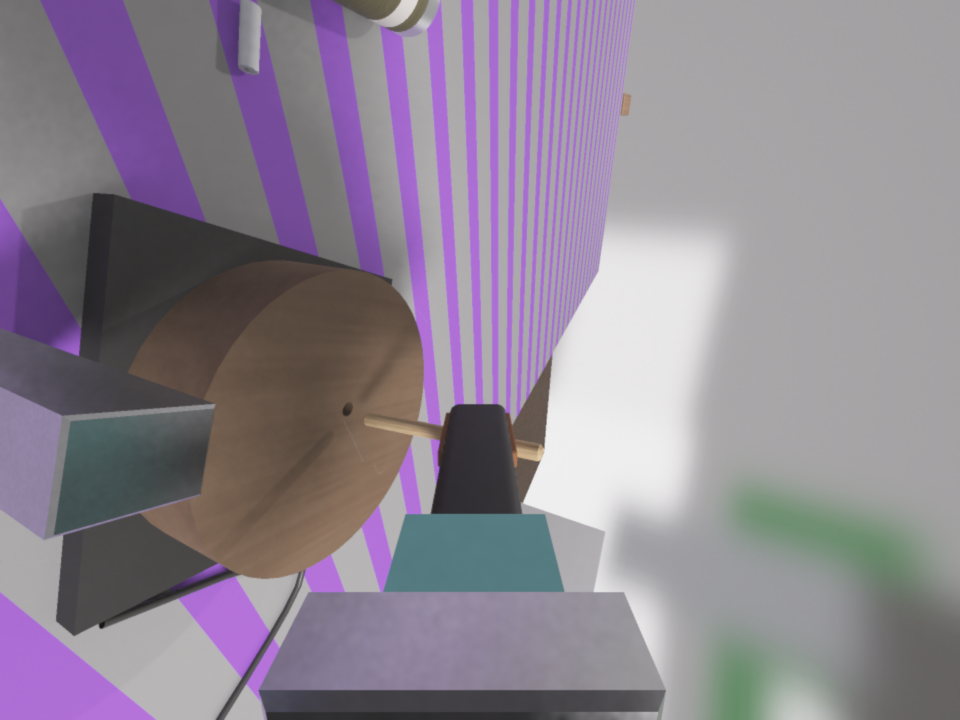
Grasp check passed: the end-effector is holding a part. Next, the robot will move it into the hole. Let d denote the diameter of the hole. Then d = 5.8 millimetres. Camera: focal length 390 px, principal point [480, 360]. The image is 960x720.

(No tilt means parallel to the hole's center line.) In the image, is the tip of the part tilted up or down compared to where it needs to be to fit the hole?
down
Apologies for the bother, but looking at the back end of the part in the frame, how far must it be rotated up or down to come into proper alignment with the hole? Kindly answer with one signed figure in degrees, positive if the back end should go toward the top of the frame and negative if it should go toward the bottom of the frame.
-5°
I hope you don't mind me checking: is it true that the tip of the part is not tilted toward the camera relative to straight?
Yes
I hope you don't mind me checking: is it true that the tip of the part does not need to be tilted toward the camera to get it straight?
No
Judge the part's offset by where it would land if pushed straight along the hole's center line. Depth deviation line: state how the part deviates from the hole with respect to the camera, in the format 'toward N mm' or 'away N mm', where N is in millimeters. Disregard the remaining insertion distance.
away 2.6 mm
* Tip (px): [366, 418]
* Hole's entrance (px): [347, 409]
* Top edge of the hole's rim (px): [350, 402]
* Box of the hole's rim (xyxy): [342, 402, 352, 416]
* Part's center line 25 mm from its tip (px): [420, 429]
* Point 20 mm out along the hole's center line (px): [389, 421]
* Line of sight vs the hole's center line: 53°
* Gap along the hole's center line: 7.9 mm
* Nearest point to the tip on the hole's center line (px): [363, 414]
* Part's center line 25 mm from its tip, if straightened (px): [420, 434]
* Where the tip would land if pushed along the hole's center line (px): [350, 413]
